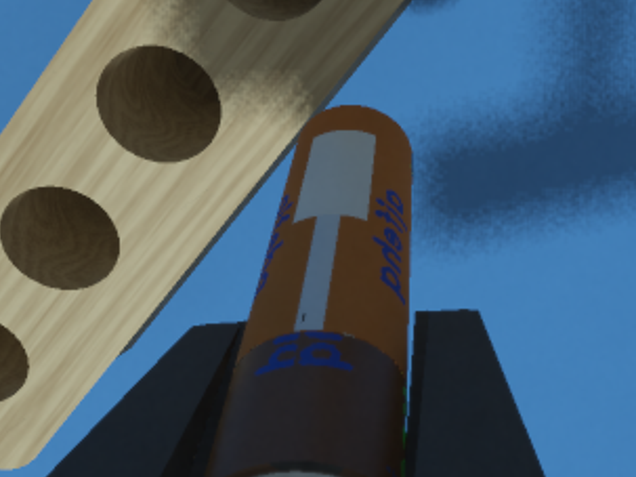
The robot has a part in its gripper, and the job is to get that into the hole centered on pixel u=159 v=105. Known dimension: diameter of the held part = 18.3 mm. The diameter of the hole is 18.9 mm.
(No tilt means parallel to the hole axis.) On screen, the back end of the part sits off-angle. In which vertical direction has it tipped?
Down
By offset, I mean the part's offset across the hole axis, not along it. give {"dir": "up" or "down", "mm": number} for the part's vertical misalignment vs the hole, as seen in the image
{"dir": "down", "mm": 7.8}
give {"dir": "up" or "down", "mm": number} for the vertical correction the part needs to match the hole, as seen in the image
{"dir": "up", "mm": 7.8}
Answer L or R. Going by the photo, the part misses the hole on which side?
R
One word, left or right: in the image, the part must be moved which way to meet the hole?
left
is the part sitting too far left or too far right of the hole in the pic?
too far right
